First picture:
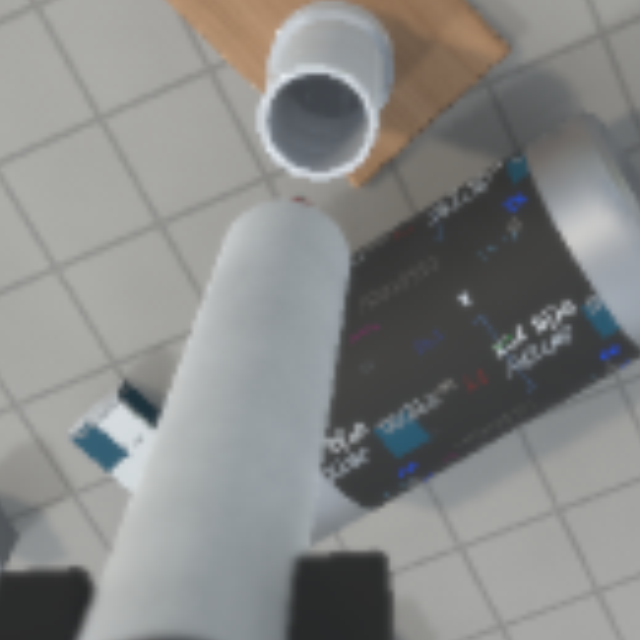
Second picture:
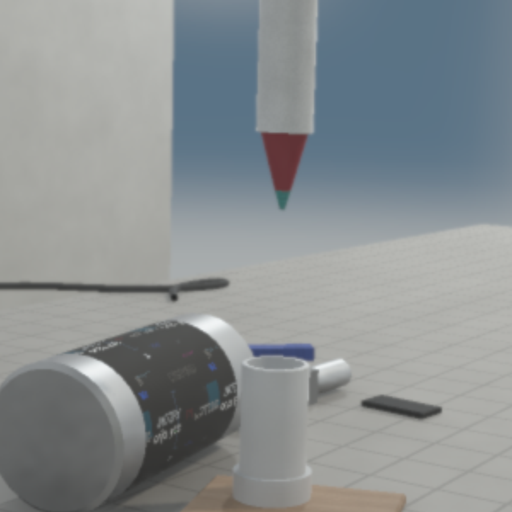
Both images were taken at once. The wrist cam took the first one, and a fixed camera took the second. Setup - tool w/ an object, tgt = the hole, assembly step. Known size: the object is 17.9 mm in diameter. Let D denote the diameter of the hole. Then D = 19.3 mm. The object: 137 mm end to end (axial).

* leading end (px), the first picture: (301, 200)
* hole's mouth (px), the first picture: (317, 123)
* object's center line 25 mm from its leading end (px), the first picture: (286, 261)
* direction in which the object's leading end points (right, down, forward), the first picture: [-0.03, -0.43, 0.90]
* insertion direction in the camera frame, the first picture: [-0.03, -0.43, 0.90]
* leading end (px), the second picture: (282, 209)
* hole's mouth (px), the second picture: (275, 363)
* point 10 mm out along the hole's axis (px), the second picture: (276, 333)
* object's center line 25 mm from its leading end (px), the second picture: (284, 130)
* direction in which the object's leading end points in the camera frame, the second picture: [-0.04, 0.98, 0.21]
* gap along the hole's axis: 51.4 mm
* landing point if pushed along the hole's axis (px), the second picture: (277, 365)
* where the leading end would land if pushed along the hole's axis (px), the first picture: (324, 107)
